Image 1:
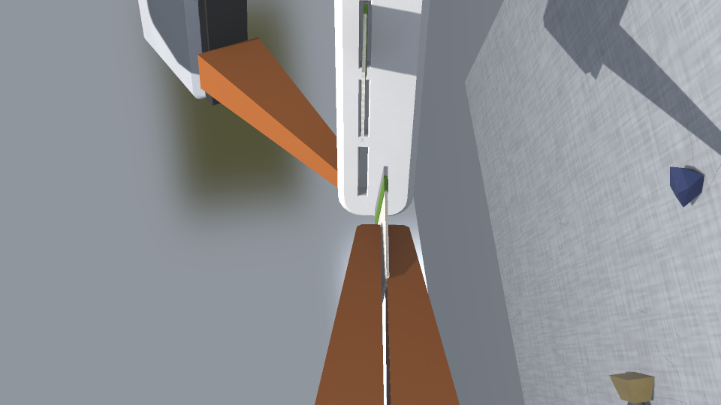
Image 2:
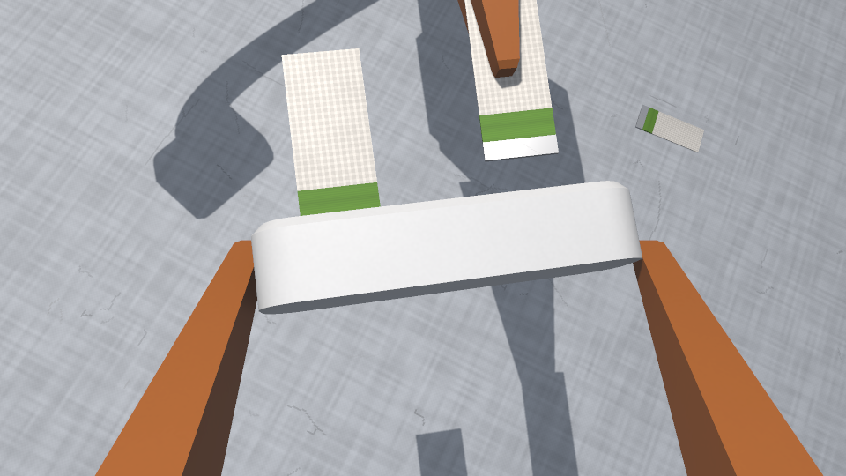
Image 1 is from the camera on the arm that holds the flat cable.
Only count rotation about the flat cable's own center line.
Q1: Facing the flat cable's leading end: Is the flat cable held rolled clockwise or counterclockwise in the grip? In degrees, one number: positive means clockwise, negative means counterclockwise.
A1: -7

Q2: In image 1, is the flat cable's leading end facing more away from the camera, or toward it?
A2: away
